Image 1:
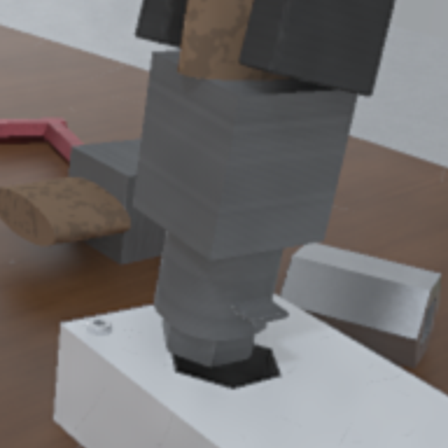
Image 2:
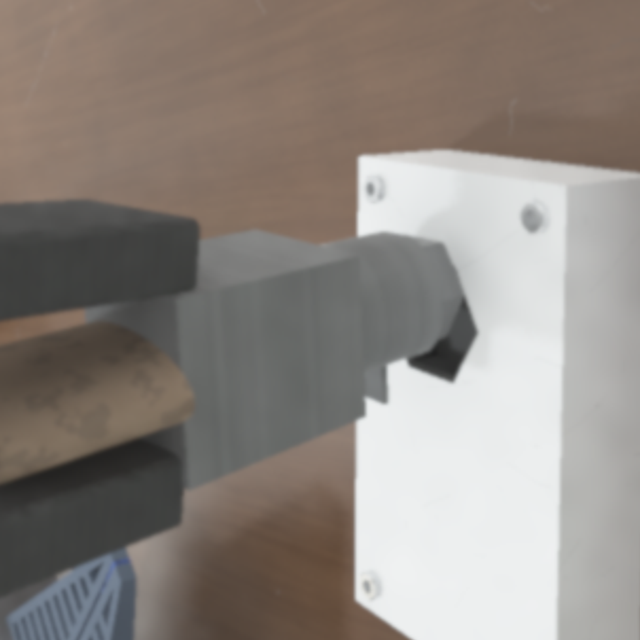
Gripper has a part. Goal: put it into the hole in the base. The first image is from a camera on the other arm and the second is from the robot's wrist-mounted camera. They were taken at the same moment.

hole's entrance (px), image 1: [224, 360]
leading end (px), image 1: [205, 343]
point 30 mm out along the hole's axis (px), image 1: [243, 214]
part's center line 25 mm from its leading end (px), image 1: [227, 227]
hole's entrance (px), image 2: [431, 318]
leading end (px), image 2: [427, 283]
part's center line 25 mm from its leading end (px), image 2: [312, 316]
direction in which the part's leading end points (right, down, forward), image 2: [0.75, -0.11, 0.66]
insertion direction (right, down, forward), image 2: [0.76, -0.04, 0.65]
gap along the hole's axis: 1 mm
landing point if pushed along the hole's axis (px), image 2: [430, 282]
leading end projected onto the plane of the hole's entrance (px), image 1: [204, 347]

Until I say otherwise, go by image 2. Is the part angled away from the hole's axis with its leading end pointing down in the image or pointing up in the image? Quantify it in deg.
up, 4°

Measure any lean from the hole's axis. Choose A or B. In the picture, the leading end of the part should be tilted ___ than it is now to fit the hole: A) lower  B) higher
A

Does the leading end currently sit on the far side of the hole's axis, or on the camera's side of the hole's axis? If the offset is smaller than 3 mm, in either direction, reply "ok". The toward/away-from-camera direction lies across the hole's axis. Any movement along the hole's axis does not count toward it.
ok

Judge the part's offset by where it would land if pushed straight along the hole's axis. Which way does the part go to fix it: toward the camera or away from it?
Away from the camera, 2 mm.

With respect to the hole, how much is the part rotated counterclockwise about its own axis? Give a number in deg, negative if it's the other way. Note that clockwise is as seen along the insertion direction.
0

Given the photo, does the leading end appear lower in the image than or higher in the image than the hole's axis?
higher
